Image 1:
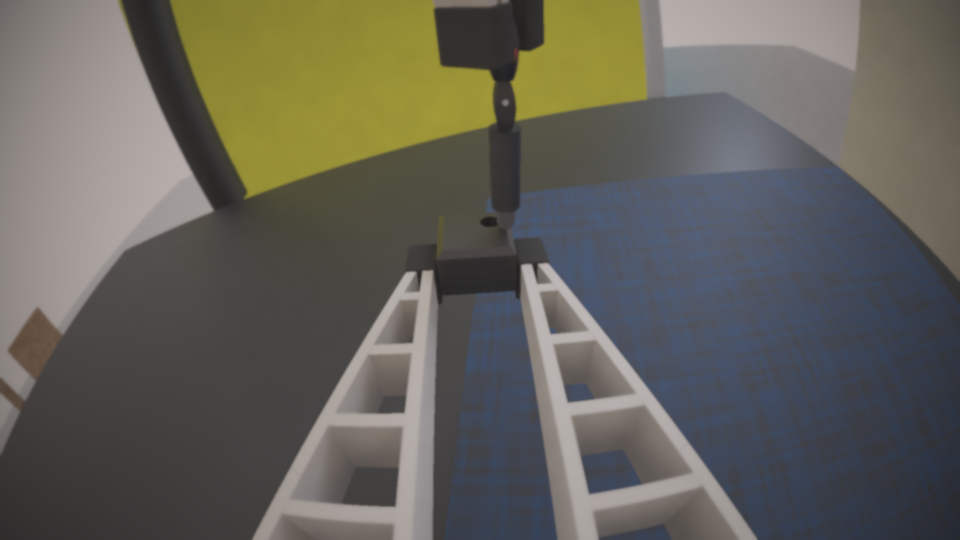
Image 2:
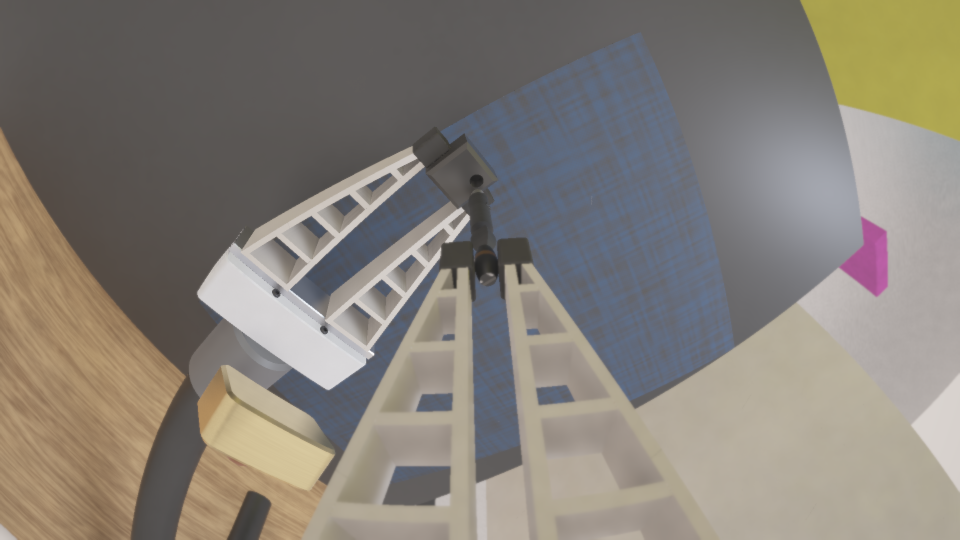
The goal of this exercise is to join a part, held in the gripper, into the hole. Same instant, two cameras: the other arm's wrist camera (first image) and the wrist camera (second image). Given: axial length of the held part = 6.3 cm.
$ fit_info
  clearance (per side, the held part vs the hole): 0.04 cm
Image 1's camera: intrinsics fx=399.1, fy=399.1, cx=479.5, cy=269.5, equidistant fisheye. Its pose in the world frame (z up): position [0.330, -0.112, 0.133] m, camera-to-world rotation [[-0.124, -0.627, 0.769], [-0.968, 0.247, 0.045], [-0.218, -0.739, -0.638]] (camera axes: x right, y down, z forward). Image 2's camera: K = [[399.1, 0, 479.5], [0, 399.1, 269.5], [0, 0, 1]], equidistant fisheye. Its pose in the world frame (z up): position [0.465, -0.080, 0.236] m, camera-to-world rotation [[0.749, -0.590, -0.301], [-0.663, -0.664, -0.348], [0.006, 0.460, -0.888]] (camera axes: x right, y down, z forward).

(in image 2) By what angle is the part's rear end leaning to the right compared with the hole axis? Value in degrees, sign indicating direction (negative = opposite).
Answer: -4
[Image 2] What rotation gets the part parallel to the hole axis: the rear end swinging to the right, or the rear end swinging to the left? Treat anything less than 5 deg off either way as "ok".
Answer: ok
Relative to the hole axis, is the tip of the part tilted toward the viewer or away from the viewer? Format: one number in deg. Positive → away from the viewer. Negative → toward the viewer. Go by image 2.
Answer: -1
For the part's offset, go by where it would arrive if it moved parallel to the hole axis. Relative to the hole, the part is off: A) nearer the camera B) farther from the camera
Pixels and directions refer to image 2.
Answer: B
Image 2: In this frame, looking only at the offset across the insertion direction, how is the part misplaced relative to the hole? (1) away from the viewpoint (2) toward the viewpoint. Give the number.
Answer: 1
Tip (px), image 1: [506, 225]
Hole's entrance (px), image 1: [489, 221]
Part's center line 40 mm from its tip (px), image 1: [504, 102]
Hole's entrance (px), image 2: [476, 180]
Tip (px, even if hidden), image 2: [477, 193]
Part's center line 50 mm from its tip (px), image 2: [485, 257]
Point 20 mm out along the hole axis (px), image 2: [482, 199]
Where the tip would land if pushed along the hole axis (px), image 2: [477, 192]
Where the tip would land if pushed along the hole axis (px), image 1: [506, 226]
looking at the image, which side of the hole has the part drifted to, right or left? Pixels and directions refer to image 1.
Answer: right
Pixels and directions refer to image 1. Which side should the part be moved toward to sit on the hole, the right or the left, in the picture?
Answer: left
